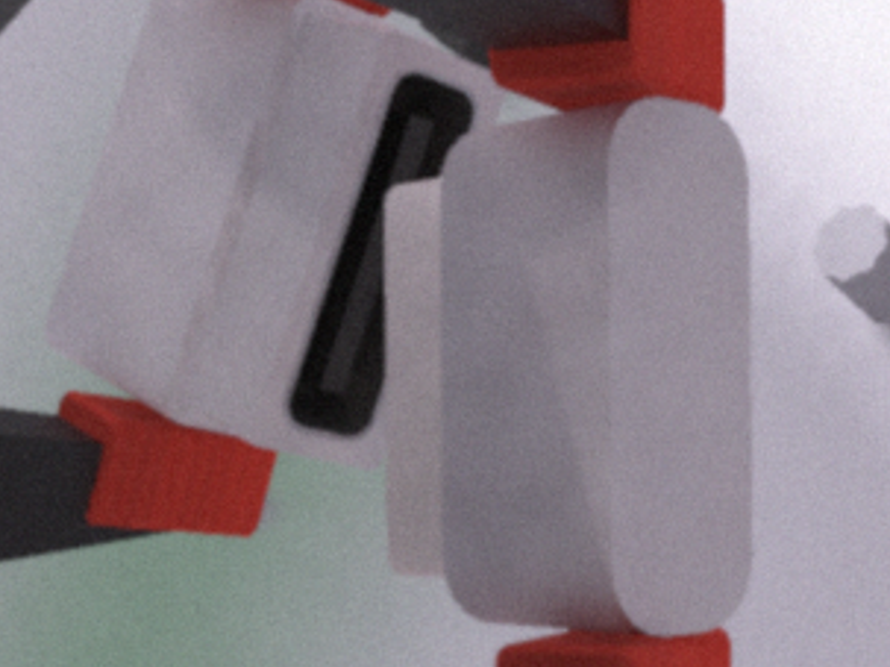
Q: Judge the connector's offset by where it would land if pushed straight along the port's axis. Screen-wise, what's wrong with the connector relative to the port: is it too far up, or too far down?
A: It's too far down on the screen.

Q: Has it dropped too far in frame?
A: Yes

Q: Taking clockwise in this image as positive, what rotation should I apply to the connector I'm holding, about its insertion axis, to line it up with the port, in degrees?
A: +11°

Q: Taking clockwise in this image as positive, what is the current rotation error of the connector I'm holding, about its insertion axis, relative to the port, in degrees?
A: -11°

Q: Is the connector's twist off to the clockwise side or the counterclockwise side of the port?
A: counterclockwise

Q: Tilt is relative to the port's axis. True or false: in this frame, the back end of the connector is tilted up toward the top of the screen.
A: True

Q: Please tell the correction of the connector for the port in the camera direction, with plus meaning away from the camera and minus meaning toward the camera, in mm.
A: +1.4 mm
